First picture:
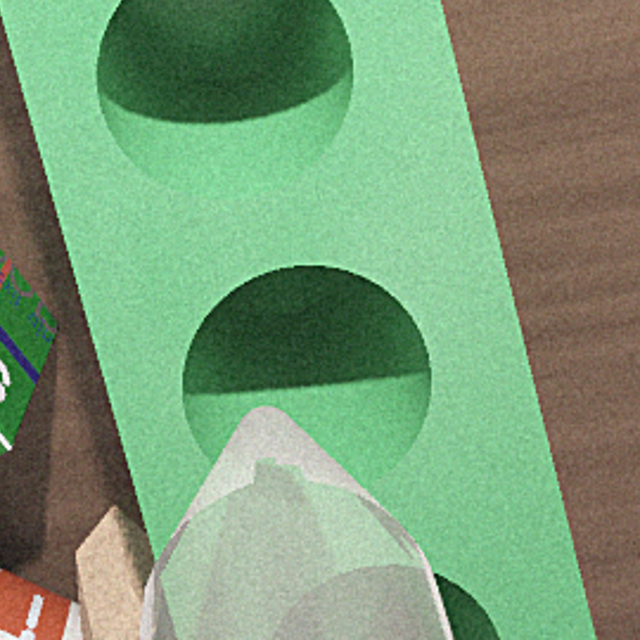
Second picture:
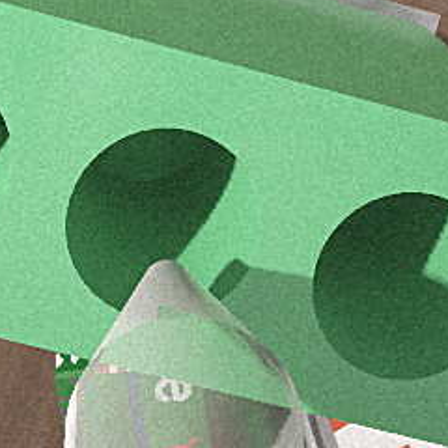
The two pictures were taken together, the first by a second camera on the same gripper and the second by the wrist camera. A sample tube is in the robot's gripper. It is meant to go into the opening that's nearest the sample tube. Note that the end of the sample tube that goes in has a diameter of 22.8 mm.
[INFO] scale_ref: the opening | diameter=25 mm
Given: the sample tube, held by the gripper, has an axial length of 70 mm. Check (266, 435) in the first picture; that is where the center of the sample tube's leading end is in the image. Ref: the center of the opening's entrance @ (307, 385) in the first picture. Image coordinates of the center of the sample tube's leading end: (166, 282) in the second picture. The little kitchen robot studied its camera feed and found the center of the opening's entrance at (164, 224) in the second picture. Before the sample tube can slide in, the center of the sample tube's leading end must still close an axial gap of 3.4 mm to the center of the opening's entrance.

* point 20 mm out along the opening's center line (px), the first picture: (345, 558)
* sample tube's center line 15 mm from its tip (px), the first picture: (283, 565)
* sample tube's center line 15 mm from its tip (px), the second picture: (178, 384)
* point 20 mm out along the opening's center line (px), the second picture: (188, 349)
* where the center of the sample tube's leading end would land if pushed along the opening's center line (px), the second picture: (163, 263)
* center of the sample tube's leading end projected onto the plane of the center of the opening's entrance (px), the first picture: (262, 410)

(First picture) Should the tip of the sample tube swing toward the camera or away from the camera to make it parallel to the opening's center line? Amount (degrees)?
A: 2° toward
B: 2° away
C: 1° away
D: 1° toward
A

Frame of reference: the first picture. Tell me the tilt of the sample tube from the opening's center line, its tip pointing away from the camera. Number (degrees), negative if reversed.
+2

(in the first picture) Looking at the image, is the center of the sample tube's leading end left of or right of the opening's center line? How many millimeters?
left, 5 mm

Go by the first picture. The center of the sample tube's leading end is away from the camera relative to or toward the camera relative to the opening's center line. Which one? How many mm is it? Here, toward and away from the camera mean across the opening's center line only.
away, 2 mm

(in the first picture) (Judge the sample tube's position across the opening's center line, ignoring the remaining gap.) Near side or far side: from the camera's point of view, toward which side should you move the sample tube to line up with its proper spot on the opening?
Near side

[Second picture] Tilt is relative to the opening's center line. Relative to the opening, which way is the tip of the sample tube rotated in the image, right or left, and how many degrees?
Right, 2 degrees

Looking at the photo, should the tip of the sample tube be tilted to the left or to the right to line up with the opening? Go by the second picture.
To the left.
